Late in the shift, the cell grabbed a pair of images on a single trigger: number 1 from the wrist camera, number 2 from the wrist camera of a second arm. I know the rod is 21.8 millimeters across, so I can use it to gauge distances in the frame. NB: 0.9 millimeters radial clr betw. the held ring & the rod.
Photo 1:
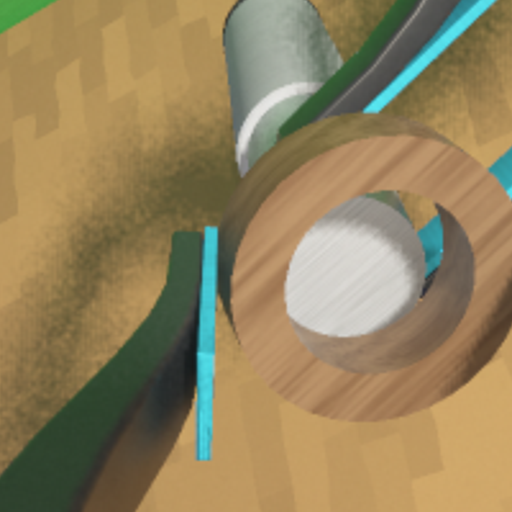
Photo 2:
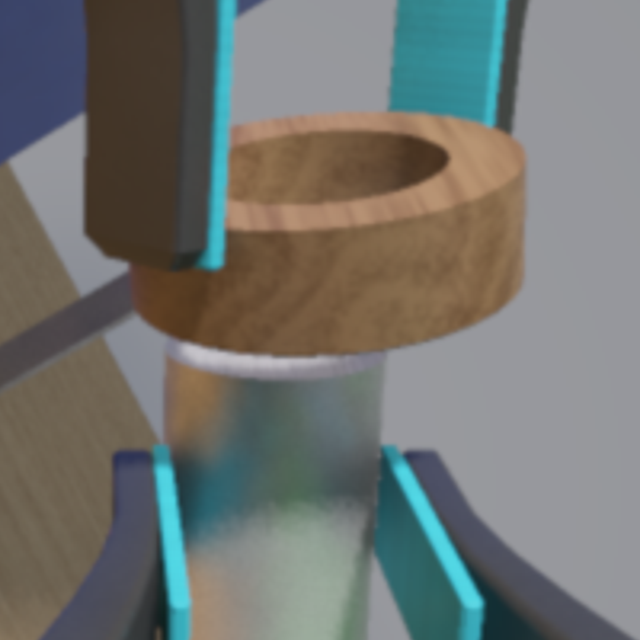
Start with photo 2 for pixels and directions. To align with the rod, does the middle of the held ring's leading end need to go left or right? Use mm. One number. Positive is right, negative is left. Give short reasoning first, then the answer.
Leading end at (324, 283), rod at (274, 348)
Gap along the axis ≈ 7.5 mm
Pushed straight on, it lands at (320, 359)
Its miss has a component of 45.9 px right
Scale that way ≈ 10.33 px/mm
Offset = 45.9 / 10.33 = 4.4 mm
So: -4.4
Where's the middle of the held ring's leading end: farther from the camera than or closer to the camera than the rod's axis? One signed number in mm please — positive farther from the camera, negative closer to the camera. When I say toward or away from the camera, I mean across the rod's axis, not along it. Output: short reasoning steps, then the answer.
Photo 2: leading end at (324, 283), rod at (274, 348)
Photo 1: leading end at (354, 252), rod at (345, 272)
Let g be the gap along the axis, d the offset away from photo 2's camera, and s the offset to the right in photo 2
s ≈ 4.4 mm
In photo 2 it looks 6.3 mm out along the axis: 0.96 g + 0.26 d = 6.3
In photo 1 it looks 1.9 mm across the axis (right is positive): -0.94 d - 0.33 s = 1.9
Solving: g = 7.5 mm, d = -3.6 mm
So: -3.6
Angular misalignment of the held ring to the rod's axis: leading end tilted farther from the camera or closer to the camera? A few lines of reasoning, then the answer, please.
If it were straight, the held ring would be seen about 77° from end-on
It's seen about 70° from end-on
Its rear end leans 77 - 70 = 7° closer to the camera, so its leading end points farther from the camera
So: Farther
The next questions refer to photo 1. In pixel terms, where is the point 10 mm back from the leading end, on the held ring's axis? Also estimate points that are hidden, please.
(377, 280)
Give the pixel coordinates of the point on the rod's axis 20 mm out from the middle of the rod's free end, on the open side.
(363, 333)
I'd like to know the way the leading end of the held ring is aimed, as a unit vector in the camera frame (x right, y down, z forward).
[-0.15, -0.35, 0.92]
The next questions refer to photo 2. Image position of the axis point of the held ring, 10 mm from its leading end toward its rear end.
(319, 180)
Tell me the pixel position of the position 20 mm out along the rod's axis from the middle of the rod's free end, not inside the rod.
(283, 143)
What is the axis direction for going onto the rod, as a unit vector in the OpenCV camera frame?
[0.00, 0.94, 0.35]
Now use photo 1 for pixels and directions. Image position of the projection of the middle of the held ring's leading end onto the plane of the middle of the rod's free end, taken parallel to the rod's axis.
(348, 232)
